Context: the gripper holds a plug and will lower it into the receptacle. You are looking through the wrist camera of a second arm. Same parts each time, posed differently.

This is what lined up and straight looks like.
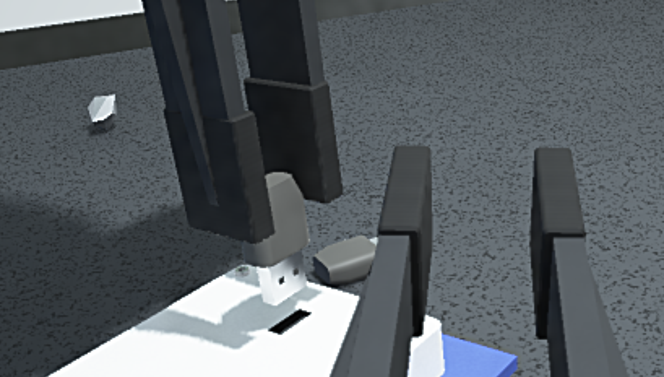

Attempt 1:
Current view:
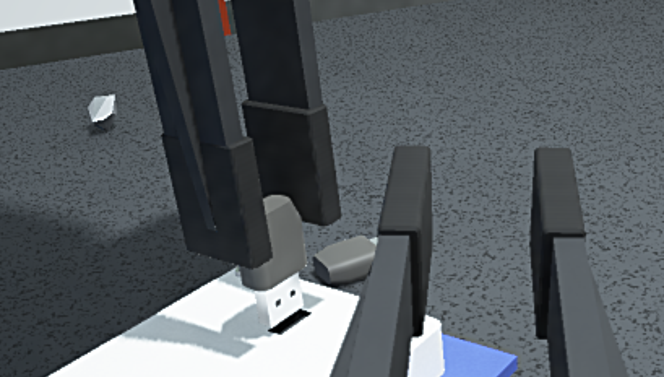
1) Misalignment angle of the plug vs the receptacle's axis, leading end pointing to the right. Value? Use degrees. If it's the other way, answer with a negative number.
-1
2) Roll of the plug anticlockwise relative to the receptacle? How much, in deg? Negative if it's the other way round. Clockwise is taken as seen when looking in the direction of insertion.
0
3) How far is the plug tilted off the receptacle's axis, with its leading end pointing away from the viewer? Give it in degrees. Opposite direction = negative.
+2
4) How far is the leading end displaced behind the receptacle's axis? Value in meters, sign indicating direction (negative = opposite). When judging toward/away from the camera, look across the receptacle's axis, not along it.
-0.0016
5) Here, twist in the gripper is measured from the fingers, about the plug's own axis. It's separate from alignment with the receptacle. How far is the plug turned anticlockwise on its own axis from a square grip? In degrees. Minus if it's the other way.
0
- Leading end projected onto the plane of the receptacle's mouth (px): (283, 326)

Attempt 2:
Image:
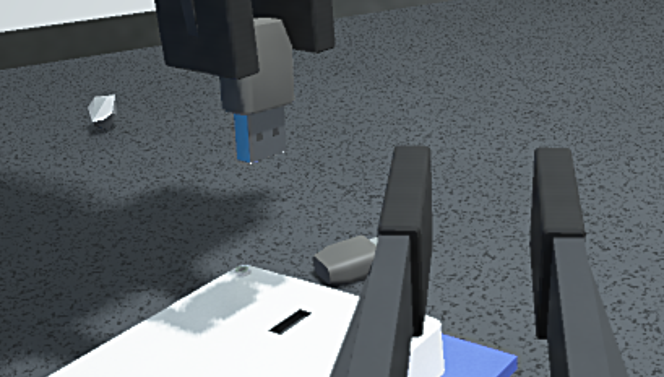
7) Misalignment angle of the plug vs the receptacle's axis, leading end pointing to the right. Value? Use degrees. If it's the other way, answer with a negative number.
-6
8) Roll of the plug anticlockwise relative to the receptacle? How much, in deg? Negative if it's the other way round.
0
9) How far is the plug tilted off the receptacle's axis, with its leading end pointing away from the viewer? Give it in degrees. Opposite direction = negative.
-2
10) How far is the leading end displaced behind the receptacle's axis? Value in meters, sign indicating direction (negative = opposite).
-0.0022
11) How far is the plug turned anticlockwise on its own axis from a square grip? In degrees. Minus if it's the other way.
0
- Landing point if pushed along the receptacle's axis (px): (291, 325)

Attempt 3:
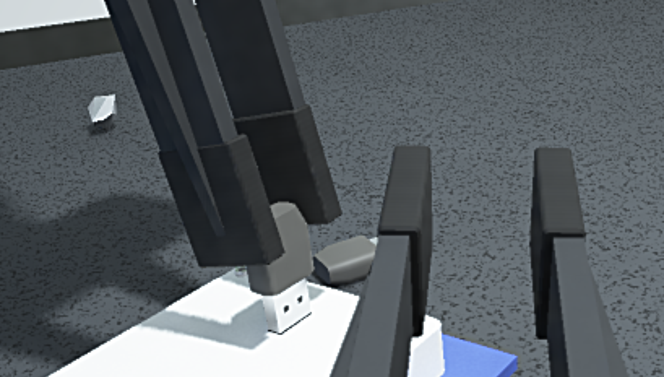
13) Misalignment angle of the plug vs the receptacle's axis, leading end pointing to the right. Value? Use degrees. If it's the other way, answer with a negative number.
0
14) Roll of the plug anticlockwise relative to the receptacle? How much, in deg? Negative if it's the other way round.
0
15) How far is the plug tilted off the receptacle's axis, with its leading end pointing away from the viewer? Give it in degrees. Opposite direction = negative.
0
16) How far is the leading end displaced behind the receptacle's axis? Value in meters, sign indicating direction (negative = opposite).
+0.0002
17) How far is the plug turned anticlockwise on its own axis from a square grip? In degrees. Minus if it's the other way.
-7
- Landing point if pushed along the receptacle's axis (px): (290, 321)

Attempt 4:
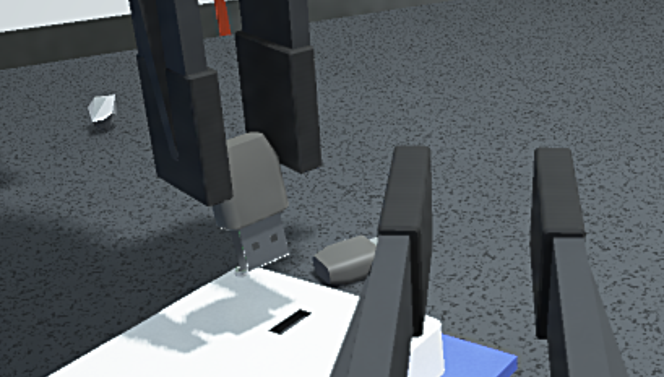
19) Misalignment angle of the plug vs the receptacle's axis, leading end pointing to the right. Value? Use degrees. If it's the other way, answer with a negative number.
+3
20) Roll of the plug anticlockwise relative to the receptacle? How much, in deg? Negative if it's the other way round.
-12
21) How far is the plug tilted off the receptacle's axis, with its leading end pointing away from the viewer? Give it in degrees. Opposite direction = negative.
-4
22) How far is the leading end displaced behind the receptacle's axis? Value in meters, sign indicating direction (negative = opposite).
-0.0035
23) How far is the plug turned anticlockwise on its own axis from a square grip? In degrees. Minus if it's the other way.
0
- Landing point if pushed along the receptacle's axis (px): (277, 331)
